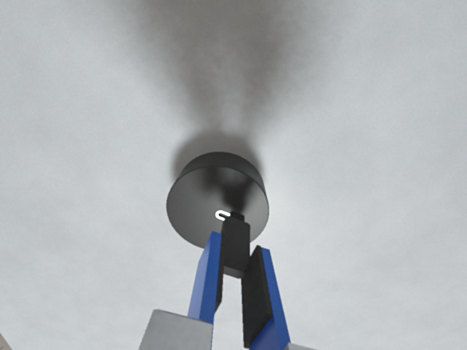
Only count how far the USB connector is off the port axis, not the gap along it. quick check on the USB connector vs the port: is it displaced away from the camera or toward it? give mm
toward the camera, 3 mm
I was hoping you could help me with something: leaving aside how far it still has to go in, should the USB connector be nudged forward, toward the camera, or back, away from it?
back
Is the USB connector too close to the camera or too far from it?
Too close
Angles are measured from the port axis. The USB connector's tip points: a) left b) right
b
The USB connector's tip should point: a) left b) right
a
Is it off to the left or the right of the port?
right
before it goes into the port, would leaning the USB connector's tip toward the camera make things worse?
yes
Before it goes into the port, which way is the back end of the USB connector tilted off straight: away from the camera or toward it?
The back end is tilted 5° away from the camera.
